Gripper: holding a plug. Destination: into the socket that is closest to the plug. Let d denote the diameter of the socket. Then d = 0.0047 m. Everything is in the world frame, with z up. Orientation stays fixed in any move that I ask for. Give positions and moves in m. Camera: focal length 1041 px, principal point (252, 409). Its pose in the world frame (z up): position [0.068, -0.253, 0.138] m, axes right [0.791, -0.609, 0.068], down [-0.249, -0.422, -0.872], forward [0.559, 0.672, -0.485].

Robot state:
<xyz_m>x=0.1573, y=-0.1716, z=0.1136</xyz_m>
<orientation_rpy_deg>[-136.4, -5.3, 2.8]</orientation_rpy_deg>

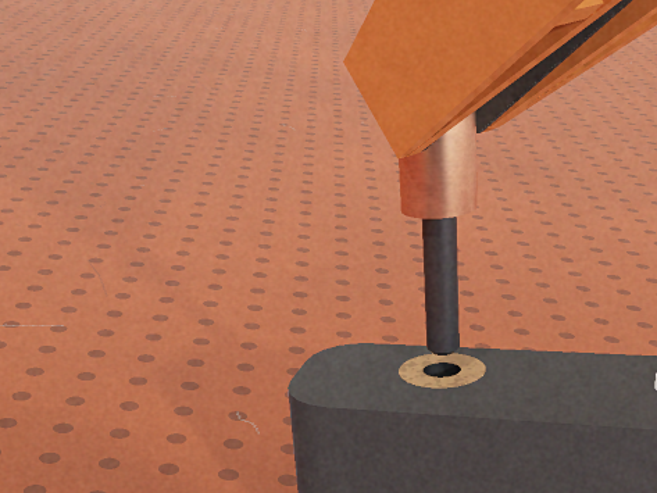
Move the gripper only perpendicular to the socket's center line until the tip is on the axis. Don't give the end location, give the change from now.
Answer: x=-0.0003, y=0.0000, z=0.0000
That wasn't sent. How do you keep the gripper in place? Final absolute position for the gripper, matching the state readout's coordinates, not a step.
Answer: x=0.1573, y=-0.1716, z=0.1136
